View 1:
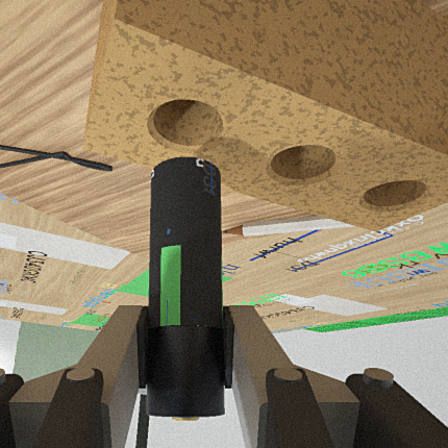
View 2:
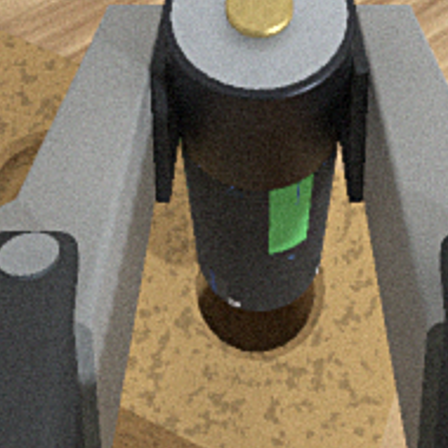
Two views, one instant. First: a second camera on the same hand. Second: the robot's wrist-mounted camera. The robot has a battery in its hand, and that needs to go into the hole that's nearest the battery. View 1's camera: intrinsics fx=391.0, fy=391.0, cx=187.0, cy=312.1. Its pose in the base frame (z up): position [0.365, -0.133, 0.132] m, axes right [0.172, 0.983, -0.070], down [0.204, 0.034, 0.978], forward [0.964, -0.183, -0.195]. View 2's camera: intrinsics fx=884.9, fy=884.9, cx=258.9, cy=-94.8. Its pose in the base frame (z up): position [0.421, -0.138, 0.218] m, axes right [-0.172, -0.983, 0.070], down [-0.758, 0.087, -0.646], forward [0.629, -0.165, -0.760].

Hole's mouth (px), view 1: (187, 129)
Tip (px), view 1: (185, 175)
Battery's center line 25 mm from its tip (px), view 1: (185, 254)
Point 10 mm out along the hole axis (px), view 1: (185, 158)
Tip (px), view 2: (259, 245)
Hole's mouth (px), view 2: (256, 284)
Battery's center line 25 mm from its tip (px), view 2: (259, 183)
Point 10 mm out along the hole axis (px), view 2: (260, 265)
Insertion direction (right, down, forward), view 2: [-0.07, 0.65, 0.76]
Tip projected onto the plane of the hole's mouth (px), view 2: (253, 274)
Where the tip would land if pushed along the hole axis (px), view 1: (189, 133)

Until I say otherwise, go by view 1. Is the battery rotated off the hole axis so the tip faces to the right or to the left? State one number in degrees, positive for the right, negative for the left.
-4

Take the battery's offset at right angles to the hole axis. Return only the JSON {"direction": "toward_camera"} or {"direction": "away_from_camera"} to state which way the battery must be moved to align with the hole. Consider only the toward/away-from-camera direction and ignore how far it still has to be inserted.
{"direction": "toward_camera"}

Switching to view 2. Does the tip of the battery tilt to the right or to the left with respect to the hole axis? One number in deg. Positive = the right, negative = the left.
4

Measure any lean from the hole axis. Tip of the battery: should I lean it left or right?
Left.
